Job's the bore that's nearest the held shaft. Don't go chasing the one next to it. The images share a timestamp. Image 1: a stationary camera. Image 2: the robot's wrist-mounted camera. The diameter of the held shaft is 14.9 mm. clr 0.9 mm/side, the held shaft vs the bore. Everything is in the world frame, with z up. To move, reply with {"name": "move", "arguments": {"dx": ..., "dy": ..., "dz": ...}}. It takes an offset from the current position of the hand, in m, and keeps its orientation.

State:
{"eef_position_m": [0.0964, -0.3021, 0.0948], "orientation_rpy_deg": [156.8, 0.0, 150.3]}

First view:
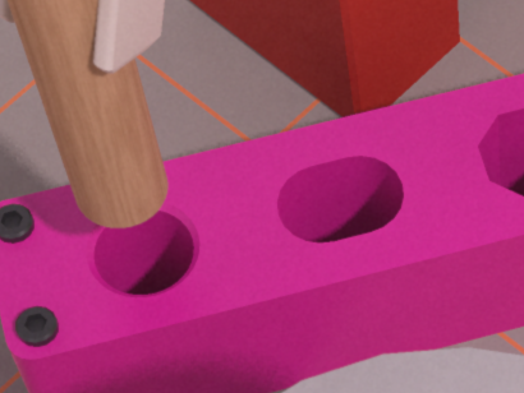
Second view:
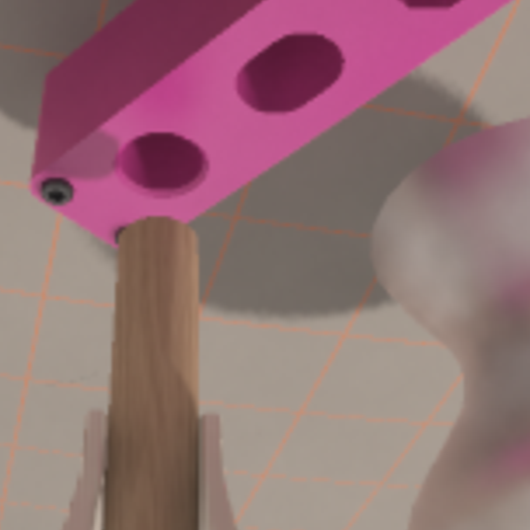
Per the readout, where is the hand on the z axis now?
0.0948 m

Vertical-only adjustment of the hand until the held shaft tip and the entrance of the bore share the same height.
{"name": "move", "arguments": {"dx": 0.0000, "dy": 0.0000, "dz": -0.0176}}

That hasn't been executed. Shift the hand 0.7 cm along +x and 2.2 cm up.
{"name": "move", "arguments": {"dx": 0.0070, "dy": 0.0000, "dz": 0.0220}}
